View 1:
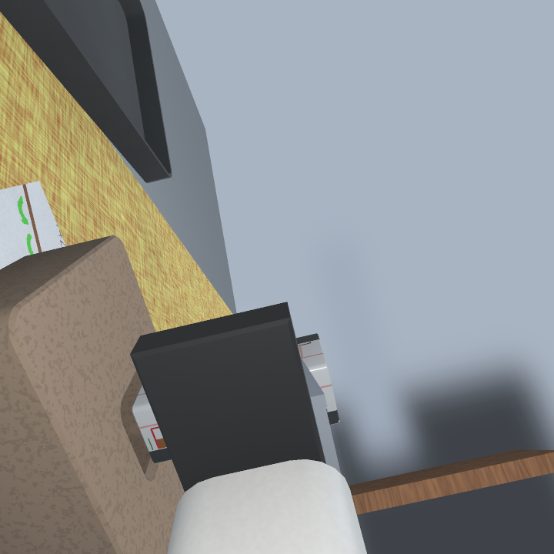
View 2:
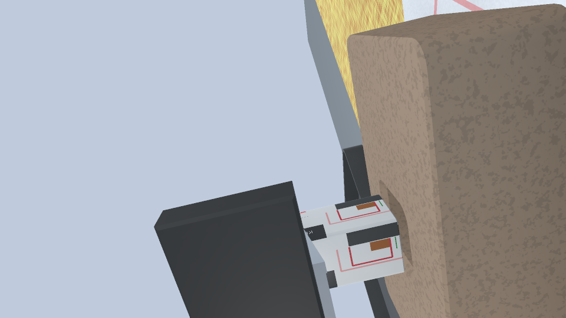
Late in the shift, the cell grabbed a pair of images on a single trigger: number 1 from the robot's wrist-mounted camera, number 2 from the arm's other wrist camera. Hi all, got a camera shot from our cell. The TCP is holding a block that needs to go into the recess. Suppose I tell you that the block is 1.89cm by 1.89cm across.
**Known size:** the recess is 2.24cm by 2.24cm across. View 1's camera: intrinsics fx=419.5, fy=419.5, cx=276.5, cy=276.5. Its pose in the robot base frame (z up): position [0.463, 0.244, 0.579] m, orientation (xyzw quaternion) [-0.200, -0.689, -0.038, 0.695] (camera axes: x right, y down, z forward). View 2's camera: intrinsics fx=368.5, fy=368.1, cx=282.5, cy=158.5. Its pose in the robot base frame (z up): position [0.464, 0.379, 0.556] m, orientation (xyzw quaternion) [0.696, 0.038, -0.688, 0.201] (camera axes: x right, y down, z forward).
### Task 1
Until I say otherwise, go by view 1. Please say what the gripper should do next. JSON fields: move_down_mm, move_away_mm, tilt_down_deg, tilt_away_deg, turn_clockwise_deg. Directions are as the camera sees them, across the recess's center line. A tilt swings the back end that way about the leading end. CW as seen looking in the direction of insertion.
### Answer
{"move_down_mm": 0.5, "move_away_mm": 0.6, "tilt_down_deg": 0, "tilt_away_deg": 0, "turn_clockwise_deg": 0}
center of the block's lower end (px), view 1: (151, 415)
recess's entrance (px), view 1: (147, 418)
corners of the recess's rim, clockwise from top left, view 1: (144, 364), (167, 423), (150, 478), (121, 411)
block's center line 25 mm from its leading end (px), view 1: (236, 396)
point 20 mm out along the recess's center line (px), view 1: (214, 403)
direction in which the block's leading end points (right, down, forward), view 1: [-0.97, 0.23, 0.03]
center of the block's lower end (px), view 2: (391, 231)
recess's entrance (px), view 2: (395, 227)
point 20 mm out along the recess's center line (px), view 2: (334, 241)
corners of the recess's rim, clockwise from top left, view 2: (380, 182), (404, 213), (412, 278), (388, 238)
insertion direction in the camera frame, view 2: [0.97, -0.23, -0.03]
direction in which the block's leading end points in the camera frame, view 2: [0.97, -0.23, -0.03]
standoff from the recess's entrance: 1.5 mm
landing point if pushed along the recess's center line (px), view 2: (395, 230)
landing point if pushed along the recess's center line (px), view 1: (145, 416)
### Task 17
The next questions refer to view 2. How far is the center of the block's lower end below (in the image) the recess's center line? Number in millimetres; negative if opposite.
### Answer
0.8
